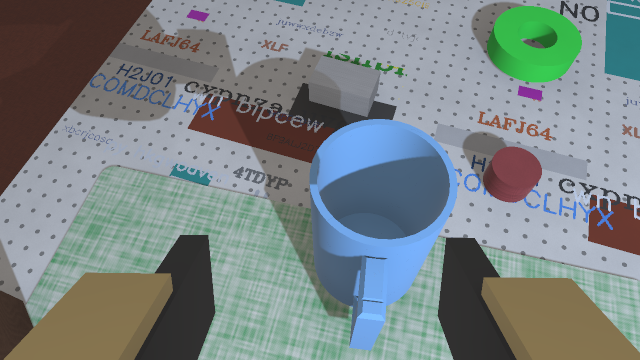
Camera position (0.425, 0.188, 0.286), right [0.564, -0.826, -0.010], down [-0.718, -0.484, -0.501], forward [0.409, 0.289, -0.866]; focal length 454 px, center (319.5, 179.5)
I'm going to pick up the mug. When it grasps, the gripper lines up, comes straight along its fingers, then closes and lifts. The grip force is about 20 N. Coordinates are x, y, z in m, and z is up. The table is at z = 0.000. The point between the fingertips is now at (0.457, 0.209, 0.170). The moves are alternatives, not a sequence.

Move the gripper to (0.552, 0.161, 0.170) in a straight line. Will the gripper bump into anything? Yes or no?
No

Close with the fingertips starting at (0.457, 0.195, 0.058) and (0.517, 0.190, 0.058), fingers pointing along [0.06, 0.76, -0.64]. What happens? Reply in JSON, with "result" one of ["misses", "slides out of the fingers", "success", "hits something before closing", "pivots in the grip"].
{"result": "hits something before closing"}

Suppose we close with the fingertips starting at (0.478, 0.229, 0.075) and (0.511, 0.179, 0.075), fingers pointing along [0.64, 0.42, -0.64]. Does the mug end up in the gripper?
Yes.

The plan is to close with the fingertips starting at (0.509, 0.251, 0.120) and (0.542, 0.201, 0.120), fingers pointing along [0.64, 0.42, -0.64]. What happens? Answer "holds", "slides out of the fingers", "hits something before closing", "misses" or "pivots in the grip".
misses

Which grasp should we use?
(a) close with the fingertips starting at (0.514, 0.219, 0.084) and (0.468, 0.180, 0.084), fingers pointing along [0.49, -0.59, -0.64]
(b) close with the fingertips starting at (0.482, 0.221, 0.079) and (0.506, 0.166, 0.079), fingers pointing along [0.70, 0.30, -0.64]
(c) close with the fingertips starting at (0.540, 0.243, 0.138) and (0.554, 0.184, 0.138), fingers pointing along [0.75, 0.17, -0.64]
(b)
